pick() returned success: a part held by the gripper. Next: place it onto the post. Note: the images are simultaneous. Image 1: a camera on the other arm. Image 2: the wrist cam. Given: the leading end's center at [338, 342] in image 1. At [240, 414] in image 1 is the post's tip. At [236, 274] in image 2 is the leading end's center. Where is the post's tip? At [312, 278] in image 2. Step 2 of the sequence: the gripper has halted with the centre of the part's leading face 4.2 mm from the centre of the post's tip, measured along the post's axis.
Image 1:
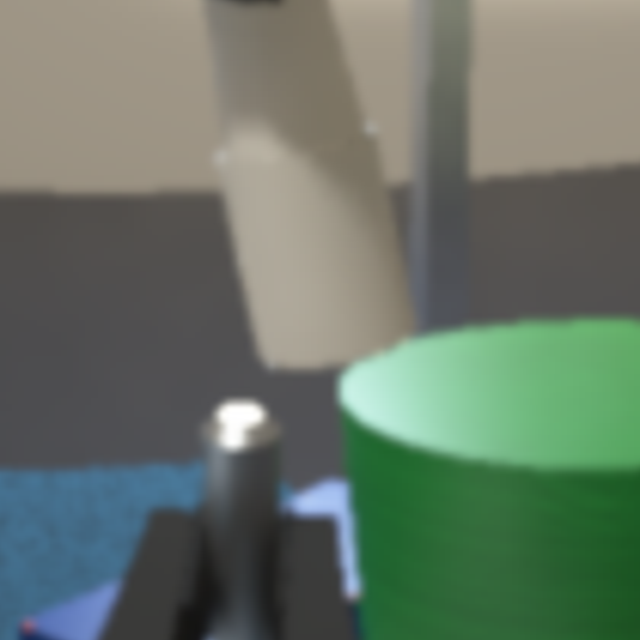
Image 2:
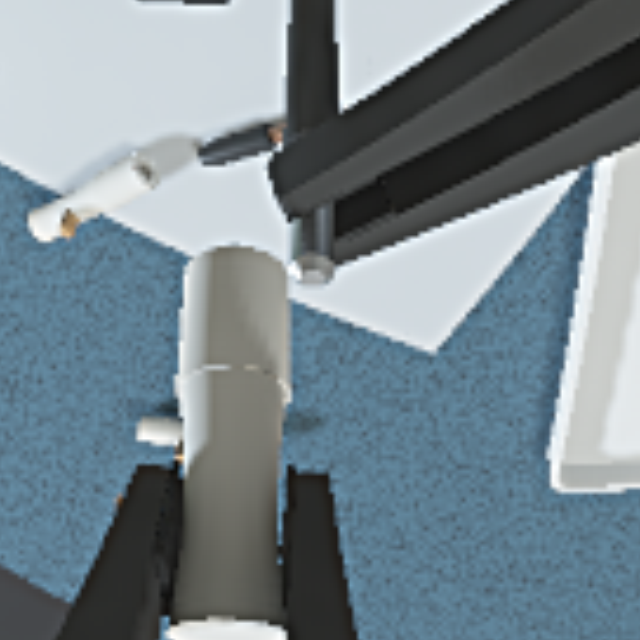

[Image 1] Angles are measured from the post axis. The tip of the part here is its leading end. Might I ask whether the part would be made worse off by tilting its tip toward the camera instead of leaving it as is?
Yes
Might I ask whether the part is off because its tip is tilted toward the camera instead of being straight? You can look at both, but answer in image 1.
Yes
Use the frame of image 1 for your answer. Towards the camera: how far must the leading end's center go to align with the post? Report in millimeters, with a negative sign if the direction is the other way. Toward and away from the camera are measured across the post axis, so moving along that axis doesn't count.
7.1
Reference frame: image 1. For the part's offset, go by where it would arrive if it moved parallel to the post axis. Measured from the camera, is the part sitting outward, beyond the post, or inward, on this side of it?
Outward
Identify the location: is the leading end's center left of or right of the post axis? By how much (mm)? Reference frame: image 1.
Right, 8.6 mm
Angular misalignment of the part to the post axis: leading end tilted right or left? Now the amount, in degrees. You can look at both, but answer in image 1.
Right, 10.9°
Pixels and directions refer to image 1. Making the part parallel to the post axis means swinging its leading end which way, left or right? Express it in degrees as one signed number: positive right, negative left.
-10.9
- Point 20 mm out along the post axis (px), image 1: [236, 205]
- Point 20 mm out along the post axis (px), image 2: [312, 376]
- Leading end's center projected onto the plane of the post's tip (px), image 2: [238, 255]
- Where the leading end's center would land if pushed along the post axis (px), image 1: [339, 383]
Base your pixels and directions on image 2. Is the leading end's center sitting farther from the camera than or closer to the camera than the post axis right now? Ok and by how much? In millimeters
Closer, 3.7 mm
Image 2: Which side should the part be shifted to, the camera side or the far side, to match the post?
The far side, 3.7 mm.
